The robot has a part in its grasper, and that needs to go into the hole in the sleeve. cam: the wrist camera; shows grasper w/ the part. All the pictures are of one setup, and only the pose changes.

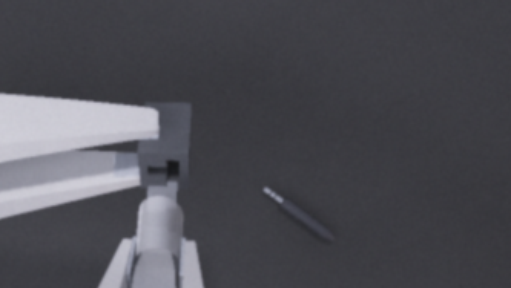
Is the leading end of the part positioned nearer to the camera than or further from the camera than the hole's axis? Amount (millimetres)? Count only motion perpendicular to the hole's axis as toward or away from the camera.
0.3 mm nearer
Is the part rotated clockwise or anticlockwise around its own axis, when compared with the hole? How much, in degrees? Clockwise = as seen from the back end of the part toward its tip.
0.0°
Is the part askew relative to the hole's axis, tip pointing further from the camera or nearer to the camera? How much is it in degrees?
11.1° nearer
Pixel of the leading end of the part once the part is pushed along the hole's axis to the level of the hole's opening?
[164, 170]

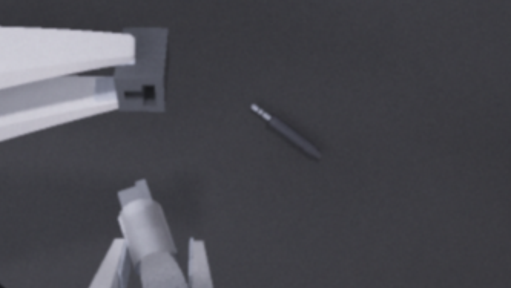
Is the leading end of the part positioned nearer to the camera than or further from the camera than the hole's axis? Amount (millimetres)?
6.8 mm further
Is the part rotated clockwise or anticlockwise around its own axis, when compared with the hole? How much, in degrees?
2.9° anticlockwise
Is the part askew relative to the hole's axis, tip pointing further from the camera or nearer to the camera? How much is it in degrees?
2.3° nearer
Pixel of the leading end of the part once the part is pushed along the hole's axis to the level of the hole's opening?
[141, 110]

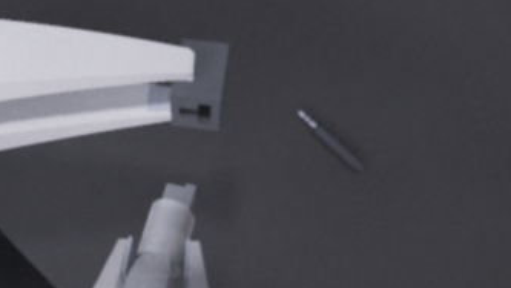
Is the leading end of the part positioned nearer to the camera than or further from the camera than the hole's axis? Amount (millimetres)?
4.4 mm further
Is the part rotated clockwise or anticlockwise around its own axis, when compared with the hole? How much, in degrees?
0.0°
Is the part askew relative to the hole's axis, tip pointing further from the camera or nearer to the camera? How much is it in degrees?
3.3° nearer
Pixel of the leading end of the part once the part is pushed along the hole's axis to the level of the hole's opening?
[193, 122]

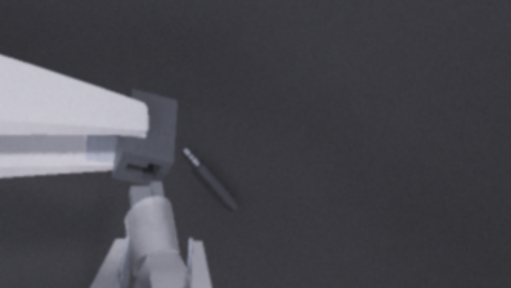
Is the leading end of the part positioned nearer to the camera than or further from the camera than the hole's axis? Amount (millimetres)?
1.1 mm nearer
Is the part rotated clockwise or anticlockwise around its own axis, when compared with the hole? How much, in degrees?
3.1° anticlockwise
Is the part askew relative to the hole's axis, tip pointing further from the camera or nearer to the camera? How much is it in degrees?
0.6° nearer
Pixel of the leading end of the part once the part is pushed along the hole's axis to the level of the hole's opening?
[145, 168]

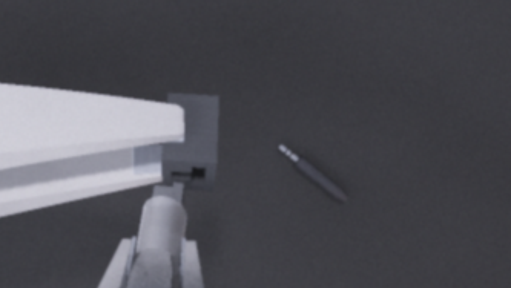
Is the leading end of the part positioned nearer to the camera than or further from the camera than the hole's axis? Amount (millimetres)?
5.8 mm further
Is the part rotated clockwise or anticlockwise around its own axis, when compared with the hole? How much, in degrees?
1.4° anticlockwise
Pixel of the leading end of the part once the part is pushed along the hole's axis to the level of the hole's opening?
[169, 185]

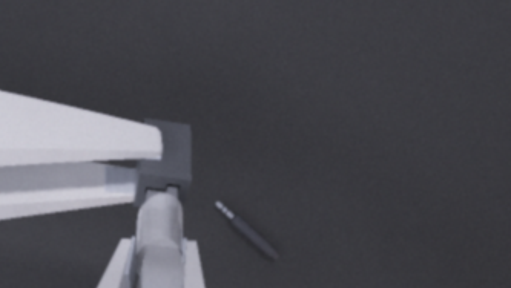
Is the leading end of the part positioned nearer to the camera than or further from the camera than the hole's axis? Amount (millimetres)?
0.3 mm further
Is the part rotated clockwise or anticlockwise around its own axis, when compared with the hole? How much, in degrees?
0.0°
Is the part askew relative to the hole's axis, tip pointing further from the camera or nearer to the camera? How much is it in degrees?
0.1° nearer
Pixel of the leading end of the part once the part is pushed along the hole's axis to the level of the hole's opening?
[160, 194]
